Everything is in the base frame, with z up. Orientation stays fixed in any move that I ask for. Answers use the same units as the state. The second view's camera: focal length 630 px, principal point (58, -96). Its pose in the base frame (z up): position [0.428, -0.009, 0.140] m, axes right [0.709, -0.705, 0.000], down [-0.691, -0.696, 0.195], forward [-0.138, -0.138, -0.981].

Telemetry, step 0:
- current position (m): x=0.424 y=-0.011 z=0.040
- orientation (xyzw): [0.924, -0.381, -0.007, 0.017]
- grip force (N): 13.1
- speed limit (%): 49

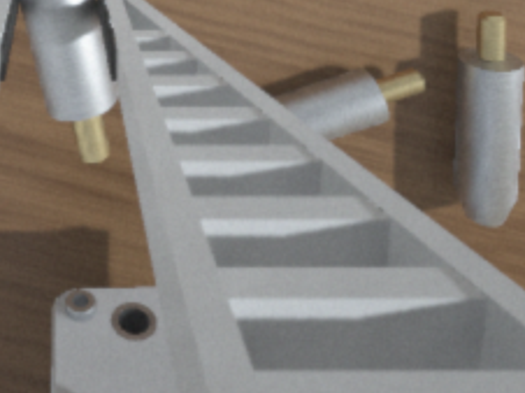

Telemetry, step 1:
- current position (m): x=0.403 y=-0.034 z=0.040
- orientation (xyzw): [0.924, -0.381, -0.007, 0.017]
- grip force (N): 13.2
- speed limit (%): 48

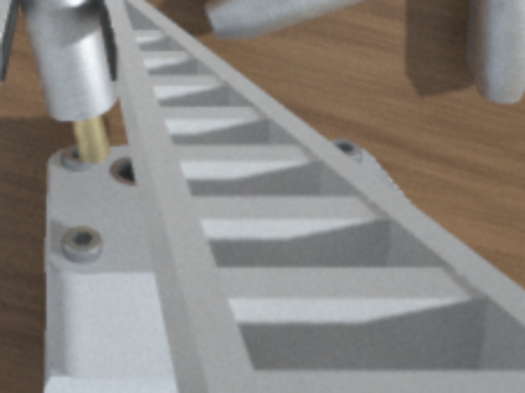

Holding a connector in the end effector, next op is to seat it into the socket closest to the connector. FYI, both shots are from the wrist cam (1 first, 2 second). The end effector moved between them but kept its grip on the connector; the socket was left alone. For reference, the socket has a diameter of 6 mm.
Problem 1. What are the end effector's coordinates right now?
x=0.403 y=-0.034 z=0.040
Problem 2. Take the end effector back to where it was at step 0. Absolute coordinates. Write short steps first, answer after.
Now at x=0.403 y=-0.034 z=0.040
Move by x=0.021 y=0.023 z=0.000
x: 0.403 + 0.021 = 0.424
y: -0.034 + 0.023 = -0.011
z: 0.040 + 0.000 = 0.040
Answer: x=0.424 y=-0.011 z=0.040
